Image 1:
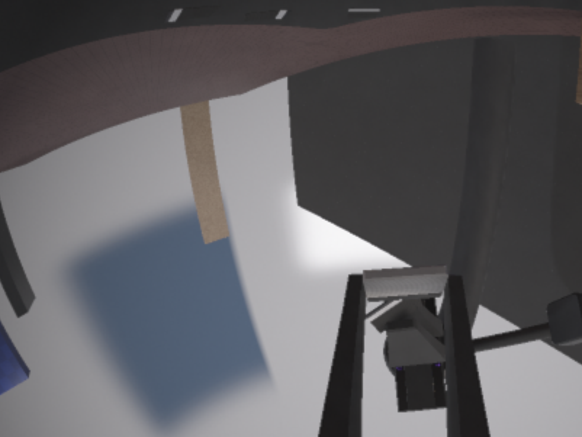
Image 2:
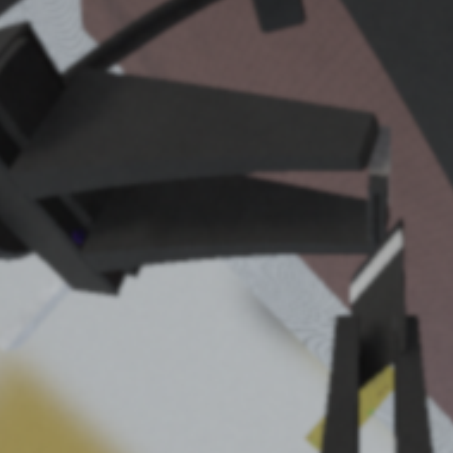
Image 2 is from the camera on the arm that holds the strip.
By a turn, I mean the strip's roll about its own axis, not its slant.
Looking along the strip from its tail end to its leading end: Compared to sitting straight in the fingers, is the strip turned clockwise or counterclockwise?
Clockwise

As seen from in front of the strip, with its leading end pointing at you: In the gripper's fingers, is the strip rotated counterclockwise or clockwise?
Counterclockwise

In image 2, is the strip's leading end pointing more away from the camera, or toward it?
Away

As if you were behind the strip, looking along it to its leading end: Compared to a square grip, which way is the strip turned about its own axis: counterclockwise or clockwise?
Clockwise
